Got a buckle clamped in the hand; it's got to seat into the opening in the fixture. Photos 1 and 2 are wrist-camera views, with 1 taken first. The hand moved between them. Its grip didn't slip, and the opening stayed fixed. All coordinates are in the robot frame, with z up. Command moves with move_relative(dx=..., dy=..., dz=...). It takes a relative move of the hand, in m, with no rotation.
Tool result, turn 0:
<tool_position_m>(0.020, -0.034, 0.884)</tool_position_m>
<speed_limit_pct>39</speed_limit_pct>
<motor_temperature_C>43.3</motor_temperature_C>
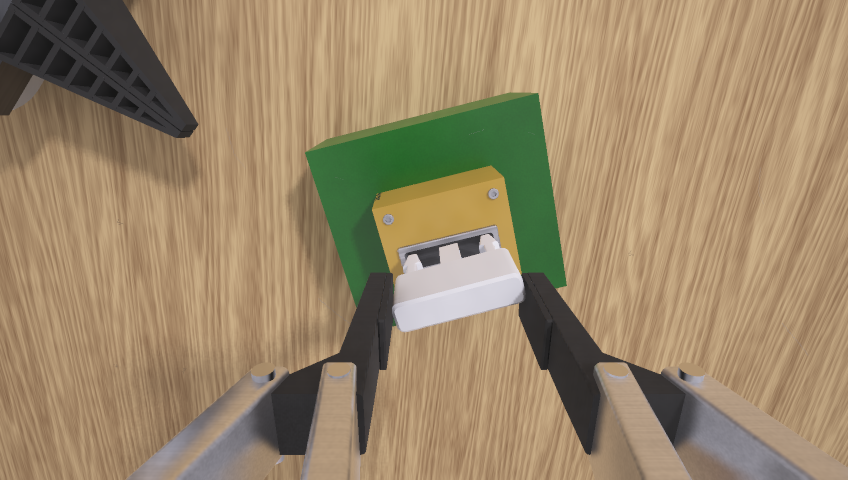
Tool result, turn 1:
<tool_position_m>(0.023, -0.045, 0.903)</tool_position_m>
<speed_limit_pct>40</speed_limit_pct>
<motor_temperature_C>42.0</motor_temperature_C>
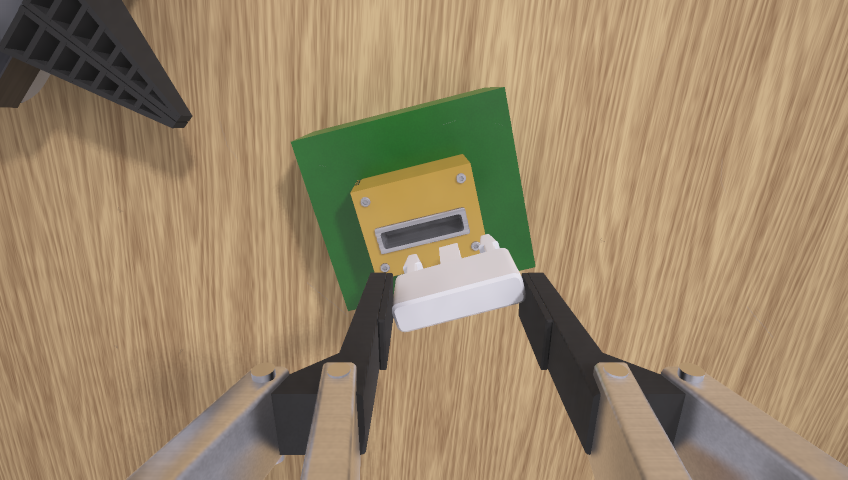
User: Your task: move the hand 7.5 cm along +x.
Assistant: move_relative(dx=0.075, dy=0.000, dz=0.000)
